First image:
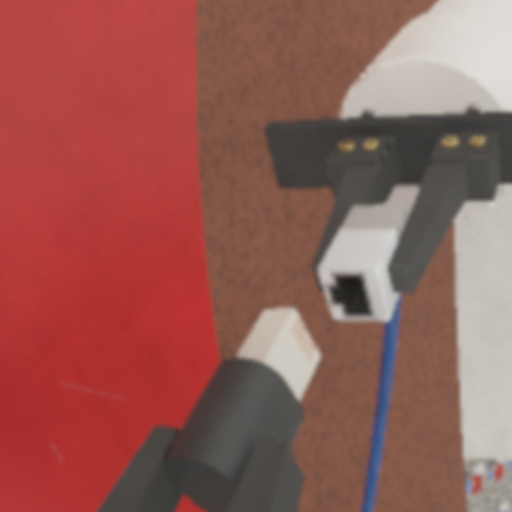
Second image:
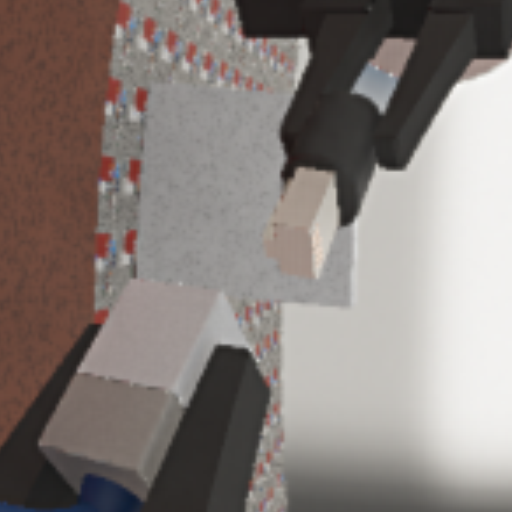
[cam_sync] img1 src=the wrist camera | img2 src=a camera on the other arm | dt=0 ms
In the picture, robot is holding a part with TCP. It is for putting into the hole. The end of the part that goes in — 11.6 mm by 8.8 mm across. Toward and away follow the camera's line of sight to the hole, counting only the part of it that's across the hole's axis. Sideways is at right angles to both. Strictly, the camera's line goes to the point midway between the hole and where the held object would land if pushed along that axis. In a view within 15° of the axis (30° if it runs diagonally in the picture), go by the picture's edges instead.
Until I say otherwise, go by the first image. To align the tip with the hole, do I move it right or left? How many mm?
7.9 mm right
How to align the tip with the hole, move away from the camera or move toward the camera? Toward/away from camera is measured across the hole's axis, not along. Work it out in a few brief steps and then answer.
The first image: tip at (293, 332), hole at (353, 295)
The second image: tip at (294, 253), hole at (195, 323)
Let g be the gap along the axis, d the offset away from the first image's camera, and s the offset to the right in the first image
s ≈ -7.9 mm
In the first image it looks 11.0 mm out along the axis: 0.69 g + 0.72 d + 0.03 s = 11.0
In the second image it looks 9.0 mm across the axis (right is positive): -0.95 d + 0.32 s = 9.0
Solving: g = 28.9 mm, d = -12.1 mm
Answer: away
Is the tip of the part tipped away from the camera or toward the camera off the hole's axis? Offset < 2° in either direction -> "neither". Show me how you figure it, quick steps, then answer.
If it were straight, the part would be seen about 49° from end-on
It's seen about 50° from end-on
Its tail end leans 50 - 49 = 1° away from the camera, so its tip points toward the camera
Answer: neither
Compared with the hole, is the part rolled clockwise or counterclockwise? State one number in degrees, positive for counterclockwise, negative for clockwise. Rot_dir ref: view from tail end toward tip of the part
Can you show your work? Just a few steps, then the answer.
Across its tip, its midline runs from (279, 308) to (306, 356)
Matched to the hole, that would run from (284, 308) to (302, 355)
So it's rolled about 9° counterclockwise
Answer: 9
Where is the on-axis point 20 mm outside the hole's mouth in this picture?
(326, 357)
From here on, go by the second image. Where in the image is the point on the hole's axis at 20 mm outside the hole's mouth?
(248, 222)
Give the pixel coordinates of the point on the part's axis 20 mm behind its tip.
(326, 176)
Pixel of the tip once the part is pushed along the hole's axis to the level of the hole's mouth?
(233, 392)
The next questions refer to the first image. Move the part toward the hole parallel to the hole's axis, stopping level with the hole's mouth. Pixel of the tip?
(340, 242)
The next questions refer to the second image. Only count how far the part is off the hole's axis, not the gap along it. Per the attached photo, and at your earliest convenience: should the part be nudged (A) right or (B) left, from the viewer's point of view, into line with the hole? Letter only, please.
B
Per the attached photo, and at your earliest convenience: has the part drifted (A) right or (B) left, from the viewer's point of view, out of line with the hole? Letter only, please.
A
